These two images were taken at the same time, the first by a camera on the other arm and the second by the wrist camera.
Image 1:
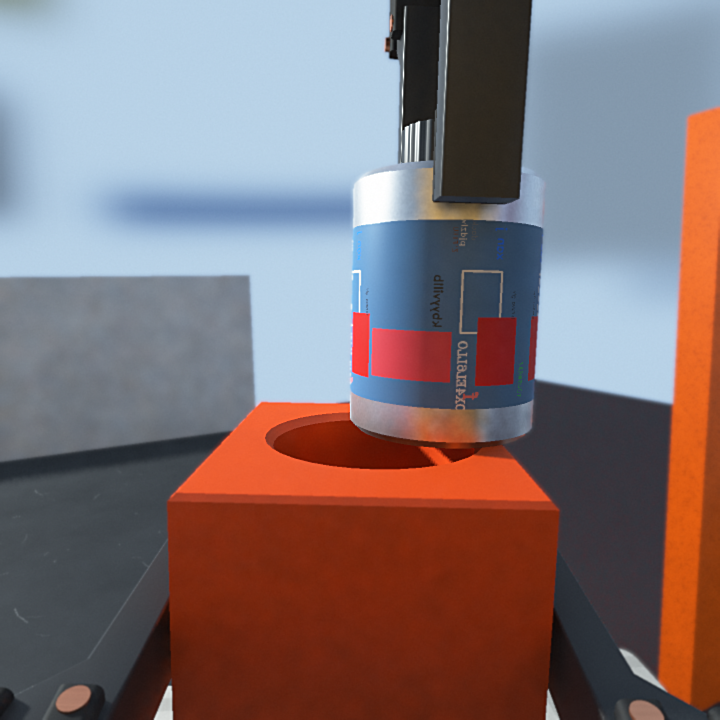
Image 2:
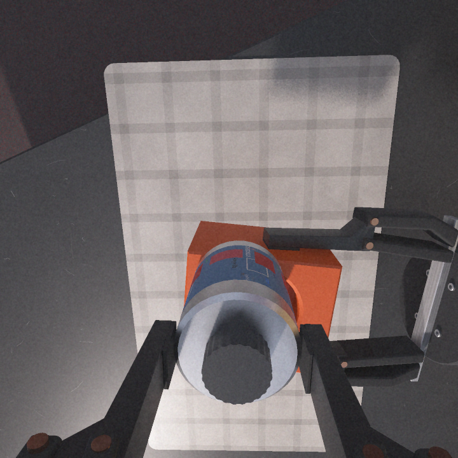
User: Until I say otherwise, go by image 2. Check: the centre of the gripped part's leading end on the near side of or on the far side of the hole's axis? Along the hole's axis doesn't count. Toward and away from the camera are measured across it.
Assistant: near side

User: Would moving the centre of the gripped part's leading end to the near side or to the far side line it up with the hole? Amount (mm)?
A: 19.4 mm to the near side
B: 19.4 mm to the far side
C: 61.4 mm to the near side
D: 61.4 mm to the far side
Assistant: B

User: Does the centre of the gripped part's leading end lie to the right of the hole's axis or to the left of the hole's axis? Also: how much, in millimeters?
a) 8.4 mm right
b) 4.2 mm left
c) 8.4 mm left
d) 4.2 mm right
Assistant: c
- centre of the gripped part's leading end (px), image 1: (438, 425)
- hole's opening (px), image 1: (373, 435)
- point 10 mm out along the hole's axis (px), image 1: (374, 396)
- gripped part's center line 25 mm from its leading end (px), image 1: (442, 335)
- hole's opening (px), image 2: (254, 312)
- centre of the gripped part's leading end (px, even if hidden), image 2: (238, 281)
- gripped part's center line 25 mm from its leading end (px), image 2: (238, 303)
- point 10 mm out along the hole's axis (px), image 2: (255, 321)
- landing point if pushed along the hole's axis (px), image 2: (238, 281)
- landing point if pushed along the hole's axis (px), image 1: (438, 426)

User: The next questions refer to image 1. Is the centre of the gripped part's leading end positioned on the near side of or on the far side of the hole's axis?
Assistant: far side

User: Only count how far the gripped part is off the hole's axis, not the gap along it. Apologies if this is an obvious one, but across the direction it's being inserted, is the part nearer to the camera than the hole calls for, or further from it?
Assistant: further
